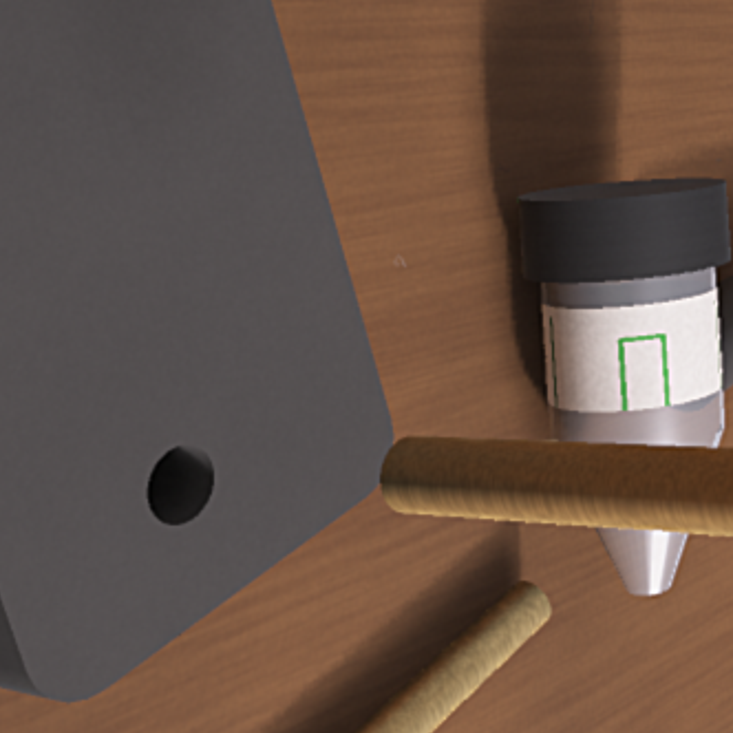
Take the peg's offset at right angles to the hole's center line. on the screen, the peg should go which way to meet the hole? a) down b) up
a

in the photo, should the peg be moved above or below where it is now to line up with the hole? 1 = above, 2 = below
2

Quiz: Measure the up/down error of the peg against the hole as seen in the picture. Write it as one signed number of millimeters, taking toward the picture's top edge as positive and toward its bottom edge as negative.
+3 mm

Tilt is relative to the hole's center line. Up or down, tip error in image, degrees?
Down 2°

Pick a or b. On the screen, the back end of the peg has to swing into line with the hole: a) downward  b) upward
a

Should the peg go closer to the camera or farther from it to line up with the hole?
Farther

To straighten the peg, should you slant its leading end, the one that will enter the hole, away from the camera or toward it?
toward
